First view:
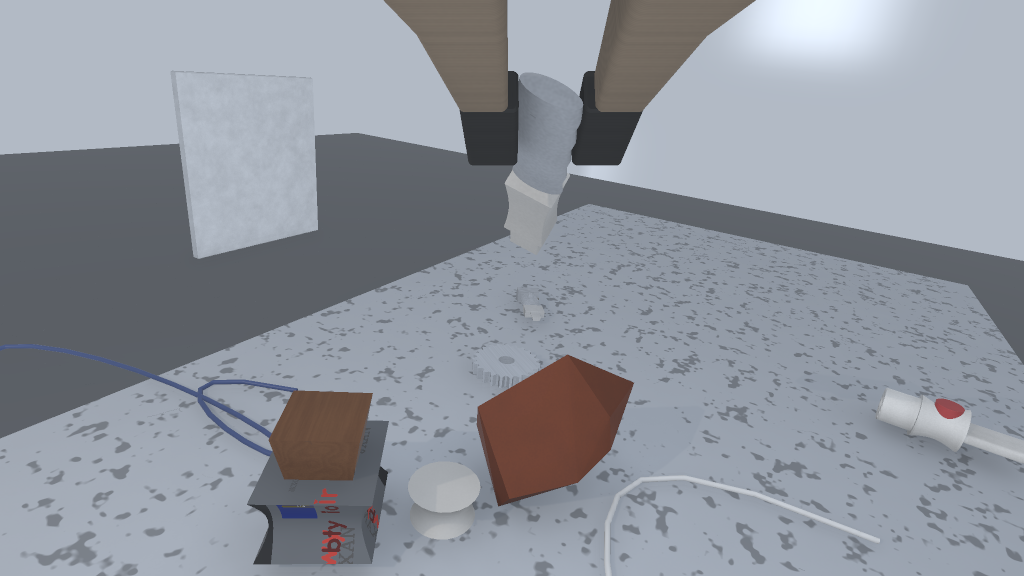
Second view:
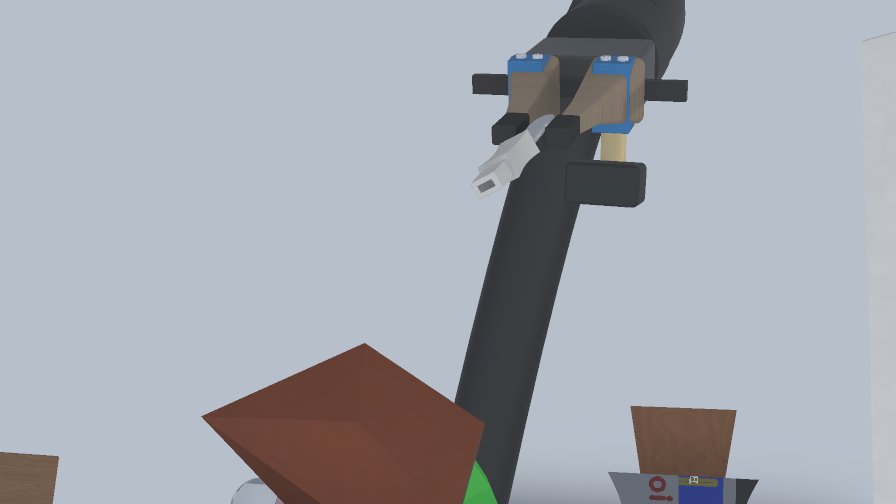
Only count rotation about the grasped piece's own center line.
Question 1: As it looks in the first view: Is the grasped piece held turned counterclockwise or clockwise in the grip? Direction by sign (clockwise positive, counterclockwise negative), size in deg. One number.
29
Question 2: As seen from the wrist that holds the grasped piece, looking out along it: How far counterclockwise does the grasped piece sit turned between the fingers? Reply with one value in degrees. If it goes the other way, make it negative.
-29
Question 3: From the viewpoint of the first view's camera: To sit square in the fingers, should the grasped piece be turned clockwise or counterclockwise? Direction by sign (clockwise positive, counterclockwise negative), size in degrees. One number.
-29
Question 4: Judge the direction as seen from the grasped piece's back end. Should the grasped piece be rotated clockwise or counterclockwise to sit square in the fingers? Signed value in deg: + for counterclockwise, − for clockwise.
29
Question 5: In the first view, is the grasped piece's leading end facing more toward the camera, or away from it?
Away
